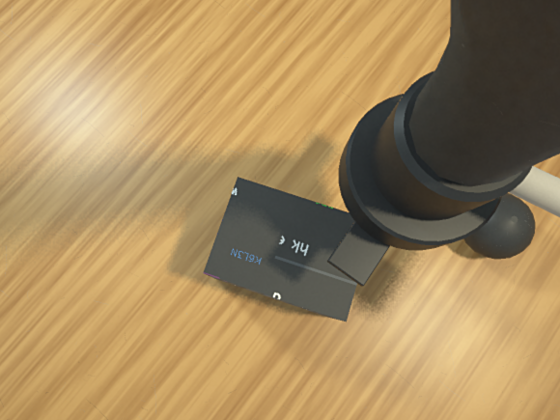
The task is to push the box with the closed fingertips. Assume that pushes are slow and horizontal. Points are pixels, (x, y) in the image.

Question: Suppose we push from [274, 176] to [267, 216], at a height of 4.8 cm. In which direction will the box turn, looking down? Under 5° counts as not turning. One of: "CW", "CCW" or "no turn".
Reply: CCW
